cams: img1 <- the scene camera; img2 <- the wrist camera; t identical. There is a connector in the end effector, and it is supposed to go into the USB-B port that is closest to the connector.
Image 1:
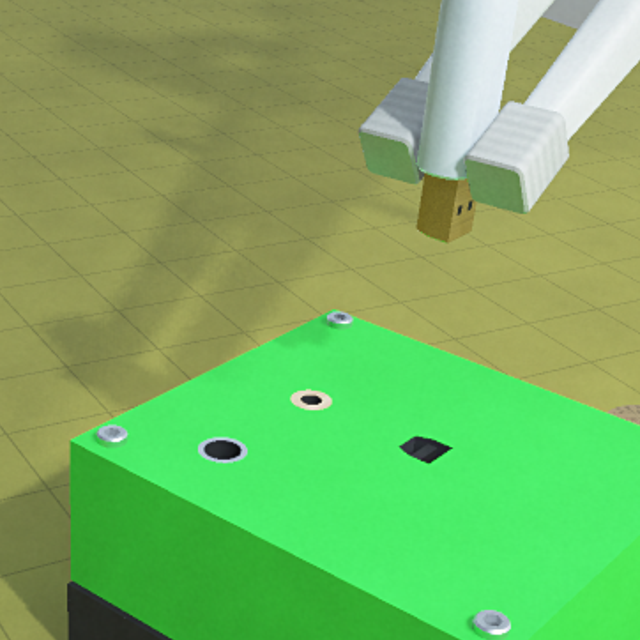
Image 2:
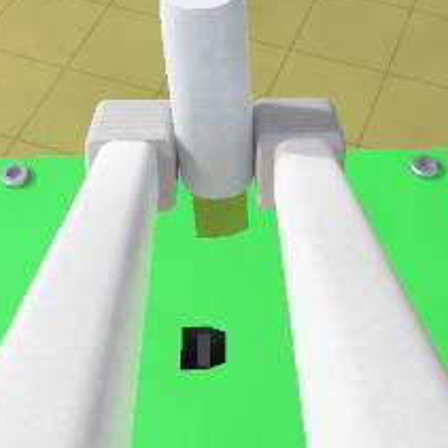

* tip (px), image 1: (441, 232)
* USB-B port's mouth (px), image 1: (423, 448)
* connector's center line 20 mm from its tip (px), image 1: (460, 122)
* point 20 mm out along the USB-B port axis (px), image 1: (437, 353)
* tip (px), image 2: (222, 215)
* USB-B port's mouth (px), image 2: (203, 347)
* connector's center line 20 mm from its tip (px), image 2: (214, 120)
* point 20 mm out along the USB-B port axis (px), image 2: (198, 281)
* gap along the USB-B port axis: 41 mm
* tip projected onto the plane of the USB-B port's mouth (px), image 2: (229, 364)
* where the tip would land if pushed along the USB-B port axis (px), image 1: (414, 433)

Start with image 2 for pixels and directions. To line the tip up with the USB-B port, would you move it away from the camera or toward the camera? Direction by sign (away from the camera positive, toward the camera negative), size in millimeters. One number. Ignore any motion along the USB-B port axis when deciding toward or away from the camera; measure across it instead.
4

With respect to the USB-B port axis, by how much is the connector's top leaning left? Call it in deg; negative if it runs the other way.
2

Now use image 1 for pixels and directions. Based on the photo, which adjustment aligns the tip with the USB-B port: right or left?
right

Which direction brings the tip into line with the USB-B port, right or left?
right
